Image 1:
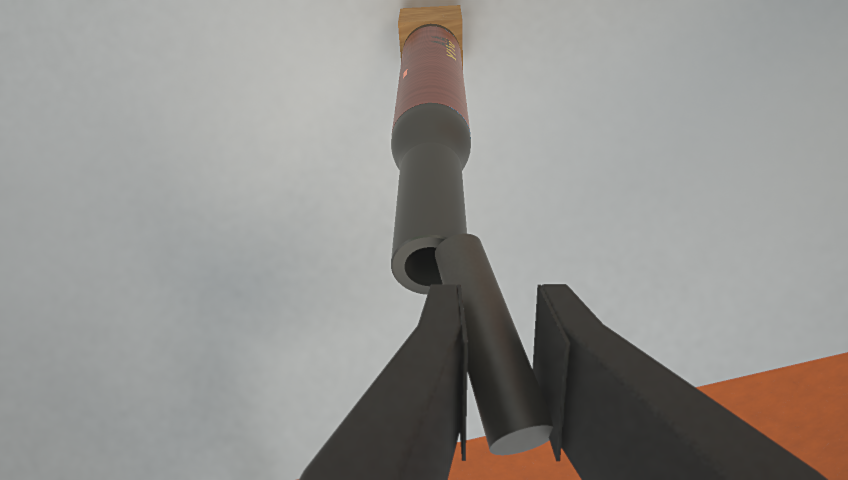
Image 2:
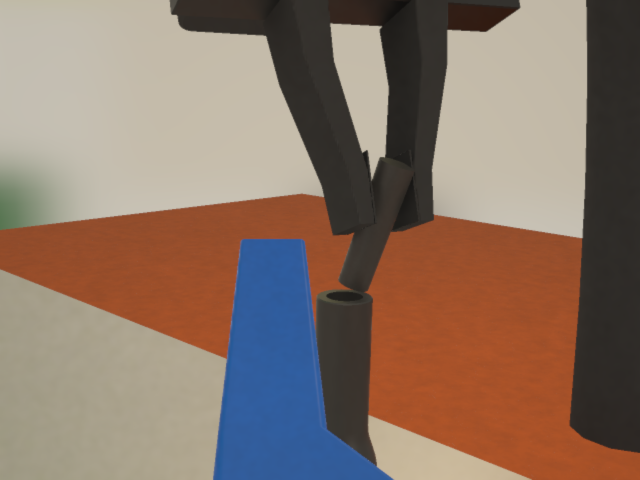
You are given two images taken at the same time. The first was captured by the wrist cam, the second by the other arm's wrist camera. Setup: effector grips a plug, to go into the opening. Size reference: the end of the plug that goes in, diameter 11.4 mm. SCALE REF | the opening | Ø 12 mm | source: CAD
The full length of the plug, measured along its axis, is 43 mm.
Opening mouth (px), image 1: x=430, y=267
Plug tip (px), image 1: x=458, y=249
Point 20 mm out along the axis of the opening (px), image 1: x=429, y=331
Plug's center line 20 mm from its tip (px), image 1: x=484, y=325
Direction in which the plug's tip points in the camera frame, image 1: [-0.22, -0.74, 0.63]
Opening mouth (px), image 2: x=344, y=296
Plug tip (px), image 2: x=353, y=284
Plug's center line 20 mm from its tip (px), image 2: x=373, y=230
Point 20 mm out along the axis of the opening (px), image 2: x=346, y=236
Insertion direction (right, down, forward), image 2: [-0.02, 0.98, 0.20]
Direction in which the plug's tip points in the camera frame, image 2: [-0.31, 0.91, 0.28]
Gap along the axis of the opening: 2 mm
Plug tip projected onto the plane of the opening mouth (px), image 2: x=353, y=289
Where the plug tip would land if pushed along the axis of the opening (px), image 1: x=457, y=244

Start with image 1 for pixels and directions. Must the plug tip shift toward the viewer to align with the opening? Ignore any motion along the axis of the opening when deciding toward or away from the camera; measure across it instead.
No

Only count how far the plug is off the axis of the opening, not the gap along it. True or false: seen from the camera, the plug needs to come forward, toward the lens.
False

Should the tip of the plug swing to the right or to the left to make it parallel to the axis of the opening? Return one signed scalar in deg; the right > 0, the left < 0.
13

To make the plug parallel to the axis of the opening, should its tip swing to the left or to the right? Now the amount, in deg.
13 degrees right

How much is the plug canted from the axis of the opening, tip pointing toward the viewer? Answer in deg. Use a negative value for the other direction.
13

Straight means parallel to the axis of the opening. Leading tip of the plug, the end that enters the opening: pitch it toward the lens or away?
Away

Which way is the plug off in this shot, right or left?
It's off to the right.

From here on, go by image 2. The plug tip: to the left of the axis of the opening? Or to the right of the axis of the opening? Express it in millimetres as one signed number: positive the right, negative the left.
3

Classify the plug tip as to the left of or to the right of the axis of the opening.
Right
